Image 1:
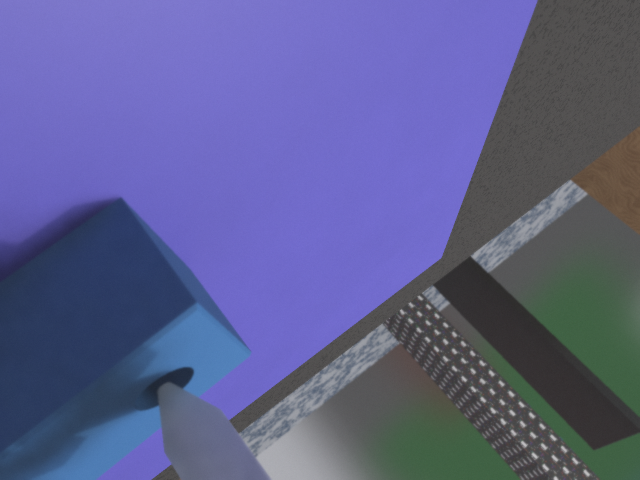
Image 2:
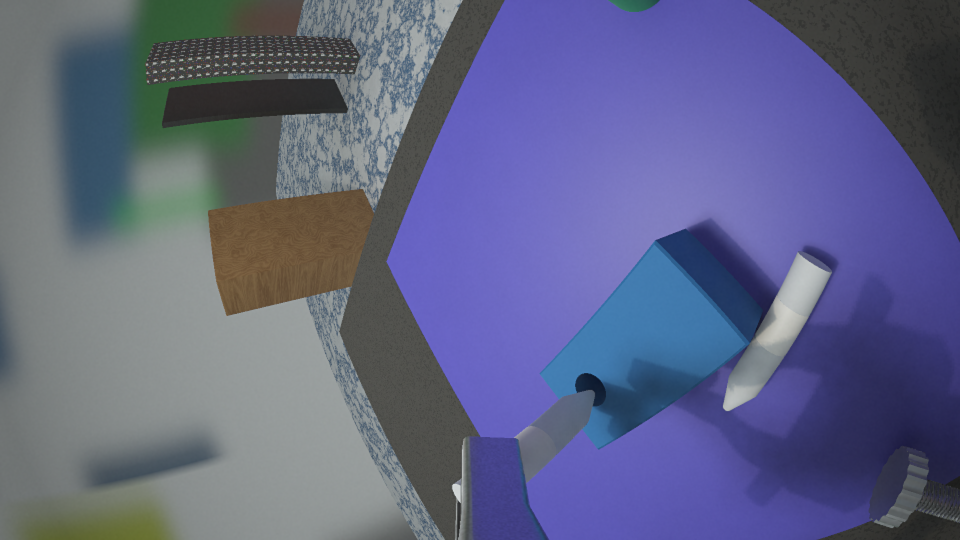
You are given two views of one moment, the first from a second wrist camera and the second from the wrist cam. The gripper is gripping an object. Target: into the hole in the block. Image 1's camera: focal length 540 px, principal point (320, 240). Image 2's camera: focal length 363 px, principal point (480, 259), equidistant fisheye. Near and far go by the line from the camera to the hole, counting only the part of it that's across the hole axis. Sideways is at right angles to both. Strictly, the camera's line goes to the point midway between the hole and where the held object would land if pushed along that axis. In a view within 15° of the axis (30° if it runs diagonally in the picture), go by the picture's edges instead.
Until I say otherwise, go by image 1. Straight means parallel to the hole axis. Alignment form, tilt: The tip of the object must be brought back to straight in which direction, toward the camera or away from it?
The tip must be brought back 6° toward the camera.
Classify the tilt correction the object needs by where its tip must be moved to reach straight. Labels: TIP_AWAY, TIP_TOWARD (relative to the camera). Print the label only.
TIP_TOWARD
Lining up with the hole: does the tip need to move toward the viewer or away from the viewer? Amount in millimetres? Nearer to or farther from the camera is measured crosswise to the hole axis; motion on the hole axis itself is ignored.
Away, 1.5 mm
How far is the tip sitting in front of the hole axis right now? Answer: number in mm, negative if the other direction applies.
1.5
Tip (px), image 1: (164, 388)
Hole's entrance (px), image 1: (165, 388)
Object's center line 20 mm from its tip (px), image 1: (212, 459)
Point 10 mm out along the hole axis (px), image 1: (187, 424)
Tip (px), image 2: (591, 393)
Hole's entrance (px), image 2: (590, 390)
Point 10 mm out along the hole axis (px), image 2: (575, 401)
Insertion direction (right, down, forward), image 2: [0.76, -0.18, 0.62]
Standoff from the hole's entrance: 0.3 mm
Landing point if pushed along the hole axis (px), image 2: (591, 393)
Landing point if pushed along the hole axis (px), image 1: (164, 386)
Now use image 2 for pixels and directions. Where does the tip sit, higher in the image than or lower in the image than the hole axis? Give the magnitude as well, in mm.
Lower, 1.4 mm
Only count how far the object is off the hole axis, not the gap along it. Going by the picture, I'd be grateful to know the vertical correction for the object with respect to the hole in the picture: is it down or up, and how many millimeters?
Up, 1.4 mm
